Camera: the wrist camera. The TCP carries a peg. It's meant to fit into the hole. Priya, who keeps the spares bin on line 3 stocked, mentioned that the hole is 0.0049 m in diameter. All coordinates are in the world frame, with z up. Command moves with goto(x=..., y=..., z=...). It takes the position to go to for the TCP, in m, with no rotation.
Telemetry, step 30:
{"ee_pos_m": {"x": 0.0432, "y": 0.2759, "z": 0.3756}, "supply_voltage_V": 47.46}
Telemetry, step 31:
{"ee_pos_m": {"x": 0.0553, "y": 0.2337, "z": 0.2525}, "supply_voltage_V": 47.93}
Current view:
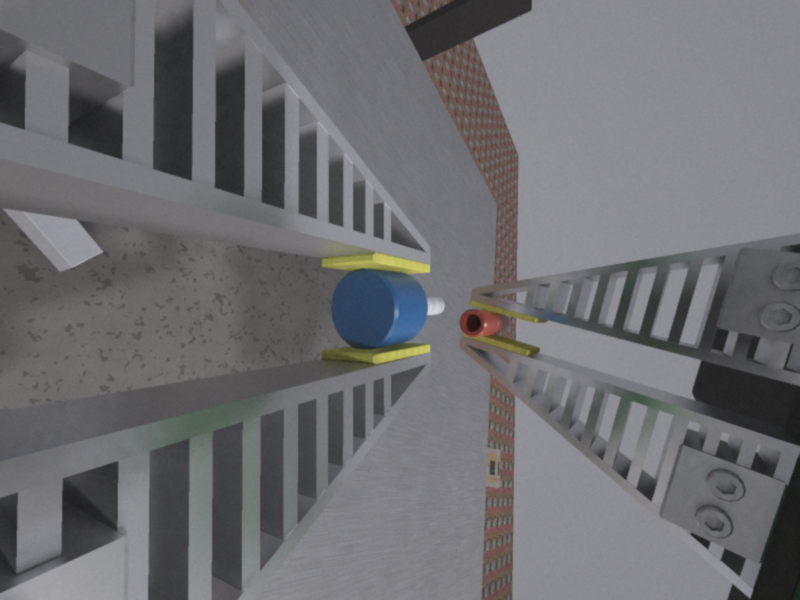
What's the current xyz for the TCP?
{"x": 0.0553, "y": 0.2337, "z": 0.2525}
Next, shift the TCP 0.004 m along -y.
goto(x=0.0553, y=0.2297, z=0.2525)
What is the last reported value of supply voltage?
47.93 V
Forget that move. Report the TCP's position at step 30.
{"x": 0.0432, "y": 0.2759, "z": 0.3756}
